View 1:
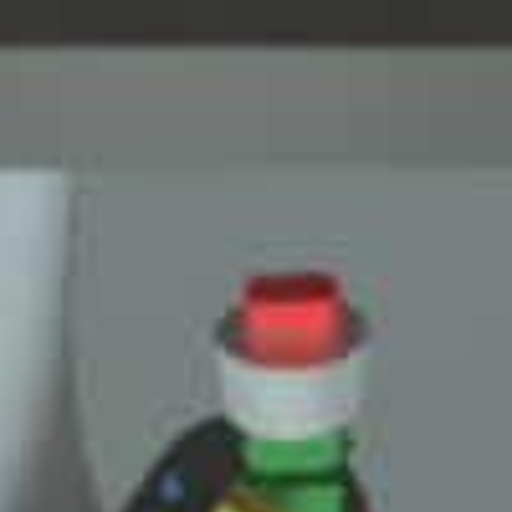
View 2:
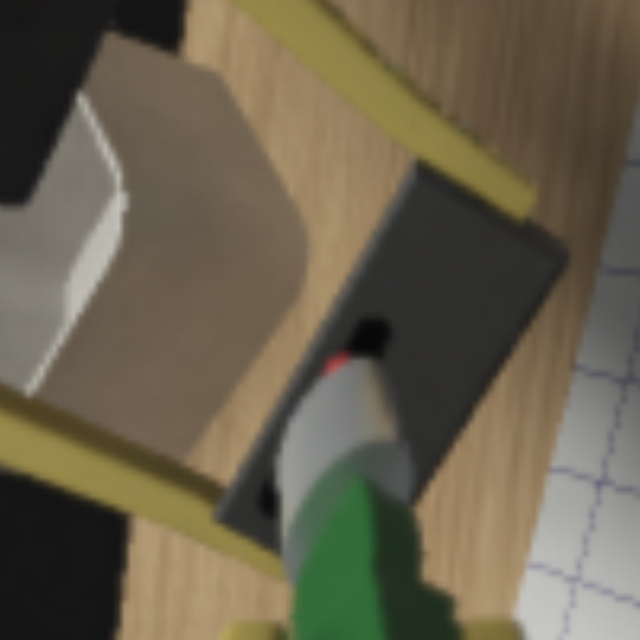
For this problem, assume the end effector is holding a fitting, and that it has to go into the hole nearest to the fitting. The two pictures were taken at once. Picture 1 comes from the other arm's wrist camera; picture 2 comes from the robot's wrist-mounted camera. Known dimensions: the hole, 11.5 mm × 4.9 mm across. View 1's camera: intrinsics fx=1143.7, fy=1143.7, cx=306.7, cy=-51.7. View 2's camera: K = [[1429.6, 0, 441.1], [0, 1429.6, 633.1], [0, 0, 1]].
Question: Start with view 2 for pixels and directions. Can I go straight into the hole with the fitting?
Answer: No. Swing the fitting's back end 9° left and 4° up in the image, pivoting on its tip. Move the fitting 1 mm right and 1 mm down in the image. Then push it straight in.
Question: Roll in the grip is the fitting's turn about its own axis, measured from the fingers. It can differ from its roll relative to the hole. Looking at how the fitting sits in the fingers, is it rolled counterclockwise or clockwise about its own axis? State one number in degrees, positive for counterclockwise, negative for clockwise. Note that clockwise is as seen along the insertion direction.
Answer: -32
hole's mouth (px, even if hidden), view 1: (289, 121)
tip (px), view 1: (291, 288)
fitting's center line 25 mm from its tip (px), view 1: (292, 373)
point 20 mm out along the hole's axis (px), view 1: (288, 250)
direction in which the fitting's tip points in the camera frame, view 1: [0.01, -0.64, -0.77]
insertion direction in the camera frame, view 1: [0.02, -0.76, -0.65]
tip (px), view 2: (329, 394)
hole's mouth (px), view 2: (360, 357)
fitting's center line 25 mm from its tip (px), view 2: (340, 477)
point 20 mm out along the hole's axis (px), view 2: (345, 396)
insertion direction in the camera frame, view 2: [0.04, -0.40, 0.92]
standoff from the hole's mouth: 24 mm
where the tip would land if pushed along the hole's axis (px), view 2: (349, 347)
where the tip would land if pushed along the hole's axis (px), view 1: (293, 136)
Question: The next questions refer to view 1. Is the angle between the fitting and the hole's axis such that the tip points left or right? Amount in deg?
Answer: left, 1°
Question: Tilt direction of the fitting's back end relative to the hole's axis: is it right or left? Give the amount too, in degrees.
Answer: right, 1°
